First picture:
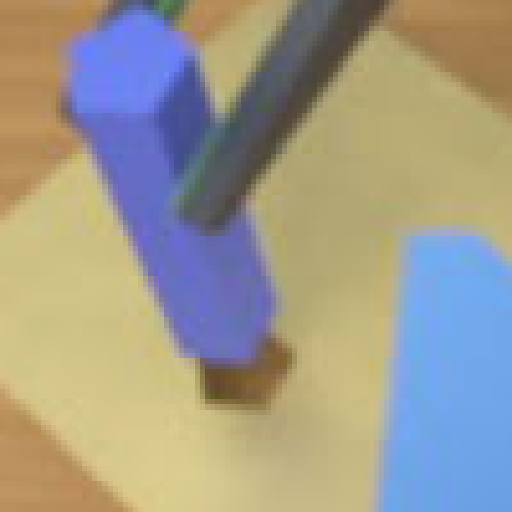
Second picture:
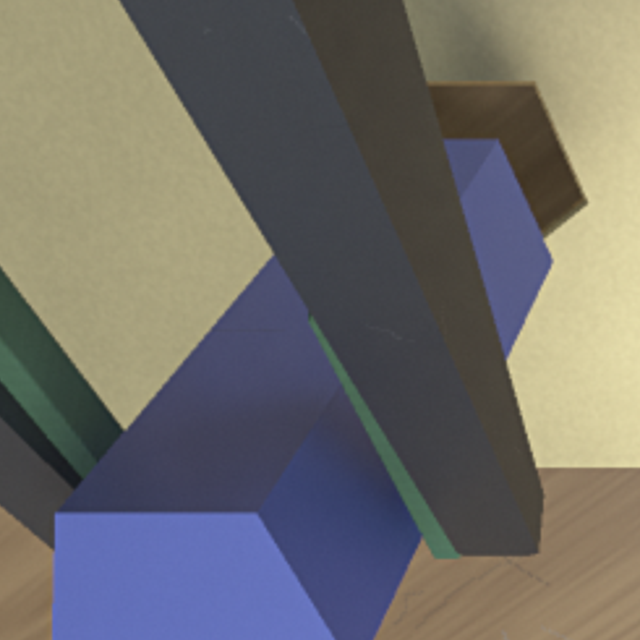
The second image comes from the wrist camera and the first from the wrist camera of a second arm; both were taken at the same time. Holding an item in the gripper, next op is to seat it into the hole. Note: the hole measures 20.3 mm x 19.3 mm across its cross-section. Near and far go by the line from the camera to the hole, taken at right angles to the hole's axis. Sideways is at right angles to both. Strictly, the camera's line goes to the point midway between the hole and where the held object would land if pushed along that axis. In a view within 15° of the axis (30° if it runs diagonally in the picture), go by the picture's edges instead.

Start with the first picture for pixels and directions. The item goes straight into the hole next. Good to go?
Yes. It's lined up and straight, so slide it straight in.
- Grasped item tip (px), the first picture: (223, 319)
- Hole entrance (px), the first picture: (242, 365)
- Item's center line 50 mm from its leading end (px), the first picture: (162, 163)
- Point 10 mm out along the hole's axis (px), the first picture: (232, 339)
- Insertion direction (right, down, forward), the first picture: [0.01, 0.47, 0.88]
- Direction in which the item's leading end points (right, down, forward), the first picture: [0.01, 0.47, 0.88]
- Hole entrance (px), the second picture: (484, 170)
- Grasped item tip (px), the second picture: (448, 228)
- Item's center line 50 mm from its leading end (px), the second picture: (304, 454)
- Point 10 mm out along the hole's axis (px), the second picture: (465, 201)
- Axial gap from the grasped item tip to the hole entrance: 17.9 mm
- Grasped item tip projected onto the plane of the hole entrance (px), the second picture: (484, 172)
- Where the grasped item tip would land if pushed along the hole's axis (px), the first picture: (241, 365)
